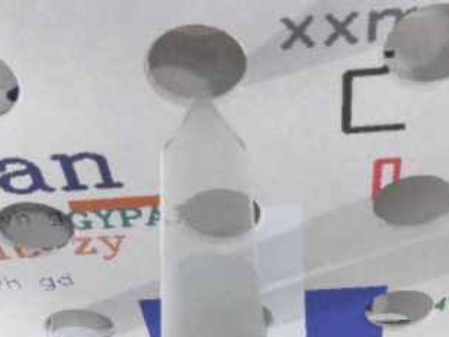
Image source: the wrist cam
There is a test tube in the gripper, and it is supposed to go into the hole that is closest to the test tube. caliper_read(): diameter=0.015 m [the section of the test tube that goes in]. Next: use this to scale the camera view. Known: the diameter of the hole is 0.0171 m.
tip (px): (202, 105)
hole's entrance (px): (197, 68)
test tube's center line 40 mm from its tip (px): (210, 285)
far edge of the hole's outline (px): (196, 105)
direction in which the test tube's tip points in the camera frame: [-0.04, -0.84, 0.54]
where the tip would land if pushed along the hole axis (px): (202, 96)

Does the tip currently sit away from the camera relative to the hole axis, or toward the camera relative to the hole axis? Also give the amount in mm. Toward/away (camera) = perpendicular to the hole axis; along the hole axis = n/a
away, 6 mm

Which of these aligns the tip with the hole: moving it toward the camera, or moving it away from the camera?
toward

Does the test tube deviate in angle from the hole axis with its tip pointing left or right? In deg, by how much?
left, 2.4°

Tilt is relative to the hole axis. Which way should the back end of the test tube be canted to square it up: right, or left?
It should be canted left.

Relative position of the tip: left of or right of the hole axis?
right

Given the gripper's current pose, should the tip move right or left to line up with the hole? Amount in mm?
left, 1 mm

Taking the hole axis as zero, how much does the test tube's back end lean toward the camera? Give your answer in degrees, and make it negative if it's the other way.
2.4

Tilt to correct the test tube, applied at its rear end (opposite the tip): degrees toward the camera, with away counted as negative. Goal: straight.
-2.4°
